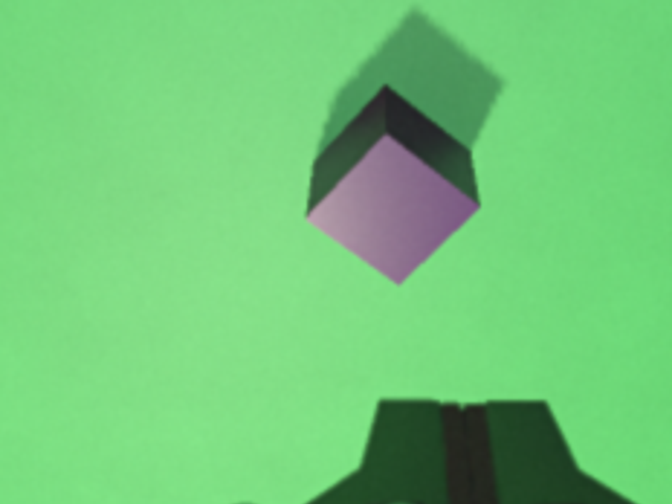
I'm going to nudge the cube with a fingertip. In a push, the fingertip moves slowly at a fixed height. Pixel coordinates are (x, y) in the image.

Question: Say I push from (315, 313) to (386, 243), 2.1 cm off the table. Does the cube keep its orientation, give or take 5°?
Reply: No
